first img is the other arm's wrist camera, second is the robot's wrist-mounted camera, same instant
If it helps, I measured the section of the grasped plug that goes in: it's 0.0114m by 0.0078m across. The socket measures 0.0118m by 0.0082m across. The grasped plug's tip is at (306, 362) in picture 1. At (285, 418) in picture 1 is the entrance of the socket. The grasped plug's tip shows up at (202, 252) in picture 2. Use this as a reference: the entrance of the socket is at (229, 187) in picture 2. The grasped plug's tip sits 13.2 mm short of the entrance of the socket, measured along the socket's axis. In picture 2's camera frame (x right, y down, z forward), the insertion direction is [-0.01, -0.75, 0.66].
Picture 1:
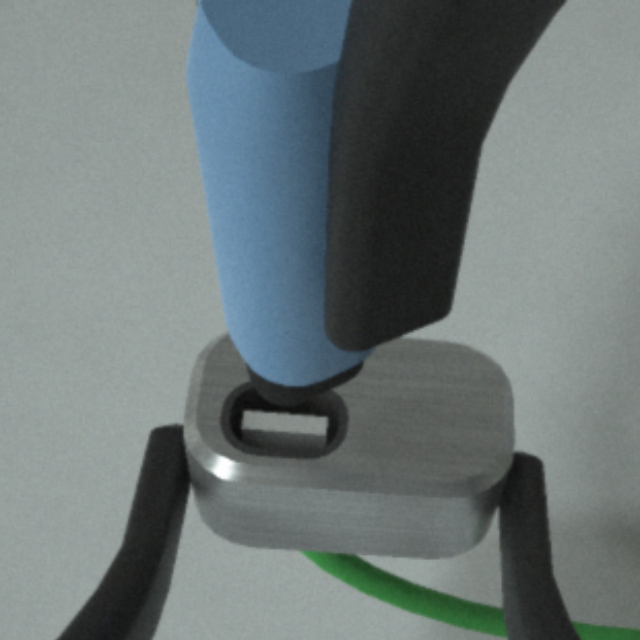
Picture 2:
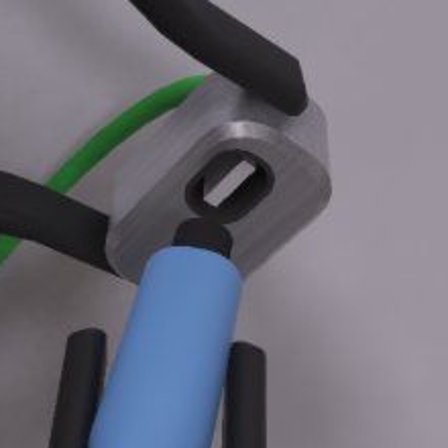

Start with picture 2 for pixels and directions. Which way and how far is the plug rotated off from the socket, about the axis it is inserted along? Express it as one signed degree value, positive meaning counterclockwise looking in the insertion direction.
+33°
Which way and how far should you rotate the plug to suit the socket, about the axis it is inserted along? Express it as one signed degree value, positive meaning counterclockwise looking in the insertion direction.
-33°
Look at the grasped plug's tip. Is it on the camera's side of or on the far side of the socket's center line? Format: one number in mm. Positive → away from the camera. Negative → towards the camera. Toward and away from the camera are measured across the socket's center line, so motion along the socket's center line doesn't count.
1
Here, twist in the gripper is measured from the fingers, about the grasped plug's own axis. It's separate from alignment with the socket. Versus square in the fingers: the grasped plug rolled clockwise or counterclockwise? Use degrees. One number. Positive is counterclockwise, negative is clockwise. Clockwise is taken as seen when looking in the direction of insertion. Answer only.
0
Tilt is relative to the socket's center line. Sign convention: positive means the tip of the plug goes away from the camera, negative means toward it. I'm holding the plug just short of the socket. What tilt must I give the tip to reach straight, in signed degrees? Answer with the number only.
-5
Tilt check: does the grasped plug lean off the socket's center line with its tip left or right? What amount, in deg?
Right, 7°
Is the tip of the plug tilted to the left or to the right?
The tip is tilted to the right.
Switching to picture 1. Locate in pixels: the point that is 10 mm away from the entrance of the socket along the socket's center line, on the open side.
(283, 362)
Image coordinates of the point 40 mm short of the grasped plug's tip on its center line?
(297, 49)
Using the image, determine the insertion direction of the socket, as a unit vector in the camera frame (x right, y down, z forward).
[-0.13, 0.52, 0.84]
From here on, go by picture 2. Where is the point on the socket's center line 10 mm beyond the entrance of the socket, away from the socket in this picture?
(227, 234)
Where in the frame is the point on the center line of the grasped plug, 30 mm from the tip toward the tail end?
(160, 410)
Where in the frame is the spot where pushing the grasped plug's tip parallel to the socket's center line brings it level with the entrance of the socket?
(206, 190)
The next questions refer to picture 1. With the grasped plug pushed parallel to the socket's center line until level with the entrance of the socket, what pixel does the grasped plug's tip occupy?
(305, 437)
